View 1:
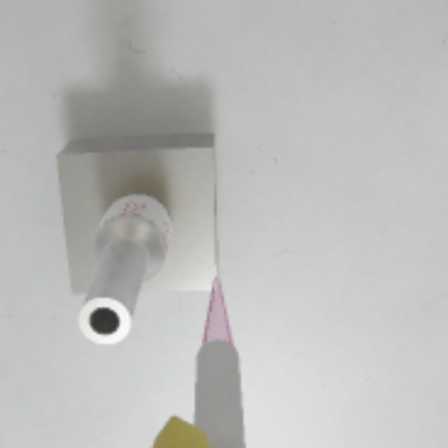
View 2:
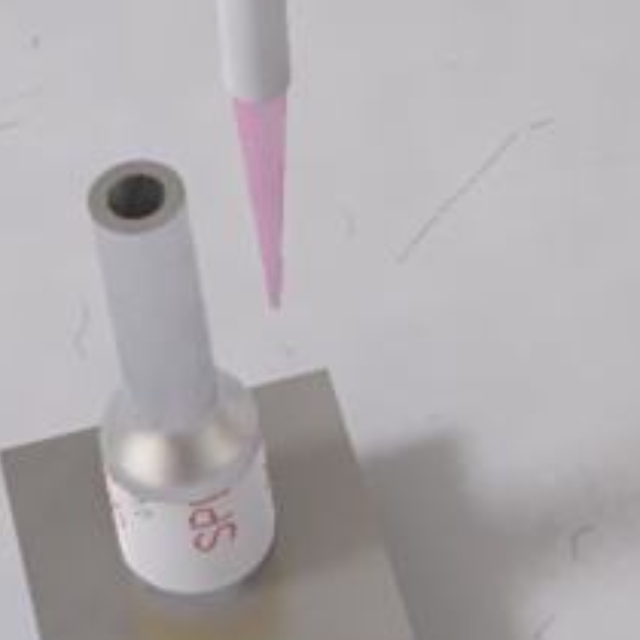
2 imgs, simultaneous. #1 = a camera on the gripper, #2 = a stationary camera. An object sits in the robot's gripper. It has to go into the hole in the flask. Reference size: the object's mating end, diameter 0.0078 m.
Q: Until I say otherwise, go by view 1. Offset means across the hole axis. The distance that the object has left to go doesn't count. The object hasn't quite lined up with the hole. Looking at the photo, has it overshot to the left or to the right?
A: It has overshot to the right.

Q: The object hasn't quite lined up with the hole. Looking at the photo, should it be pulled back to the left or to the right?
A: It should be pulled back to the left.

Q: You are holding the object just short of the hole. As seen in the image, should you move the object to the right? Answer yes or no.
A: No

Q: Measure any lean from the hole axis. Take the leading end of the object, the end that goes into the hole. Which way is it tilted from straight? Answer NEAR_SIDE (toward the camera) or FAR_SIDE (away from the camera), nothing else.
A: FAR_SIDE

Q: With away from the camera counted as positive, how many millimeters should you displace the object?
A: 22.6 mm

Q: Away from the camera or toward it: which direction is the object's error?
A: Toward the camera.

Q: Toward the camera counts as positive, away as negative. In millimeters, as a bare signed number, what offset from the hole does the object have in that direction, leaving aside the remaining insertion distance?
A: 22.6
